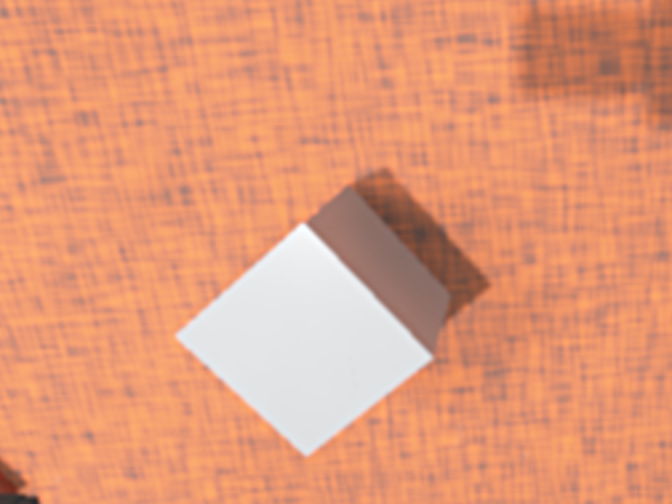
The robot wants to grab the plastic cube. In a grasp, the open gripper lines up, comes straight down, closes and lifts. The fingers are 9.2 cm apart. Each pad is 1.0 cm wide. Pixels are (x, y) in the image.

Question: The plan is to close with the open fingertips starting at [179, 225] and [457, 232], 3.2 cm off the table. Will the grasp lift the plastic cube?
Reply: No.
